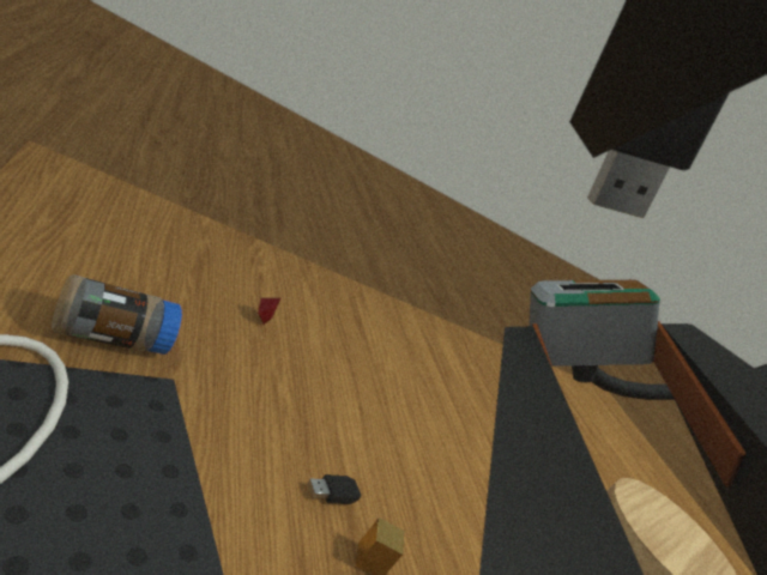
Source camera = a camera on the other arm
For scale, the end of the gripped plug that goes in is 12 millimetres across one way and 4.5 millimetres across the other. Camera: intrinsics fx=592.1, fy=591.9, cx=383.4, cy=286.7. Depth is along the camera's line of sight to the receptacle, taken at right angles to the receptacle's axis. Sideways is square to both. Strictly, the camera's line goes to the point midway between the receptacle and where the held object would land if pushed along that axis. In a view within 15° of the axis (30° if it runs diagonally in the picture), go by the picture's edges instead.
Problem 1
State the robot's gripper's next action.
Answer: Swing the gripped plug's back end 20° left and 5° away from the camera, pivoting on its leading end. Turn it 3° clockwise, as seen from its back end. Shift the gripped plug 4 mm left and 3 mm towards the camera. Then push it straight in.
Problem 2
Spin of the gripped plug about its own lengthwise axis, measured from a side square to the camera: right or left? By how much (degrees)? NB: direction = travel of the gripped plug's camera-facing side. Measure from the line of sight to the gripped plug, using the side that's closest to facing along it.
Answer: 27° right
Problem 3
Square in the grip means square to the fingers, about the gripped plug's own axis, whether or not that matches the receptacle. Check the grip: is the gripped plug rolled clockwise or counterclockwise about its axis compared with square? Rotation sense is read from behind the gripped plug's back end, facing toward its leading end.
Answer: Clockwise
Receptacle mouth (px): [589, 287]
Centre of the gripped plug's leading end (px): [615, 208]
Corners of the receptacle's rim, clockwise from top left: [558, 284], [614, 283], [622, 289], [564, 290]
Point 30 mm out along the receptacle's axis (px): [599, 147]
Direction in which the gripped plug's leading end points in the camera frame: [-0.27, 0.86, 0.44]
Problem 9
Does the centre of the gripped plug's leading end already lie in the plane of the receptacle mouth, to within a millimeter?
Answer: No
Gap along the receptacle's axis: 17 mm
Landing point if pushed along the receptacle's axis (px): [609, 284]
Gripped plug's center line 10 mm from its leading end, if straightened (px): [618, 161]
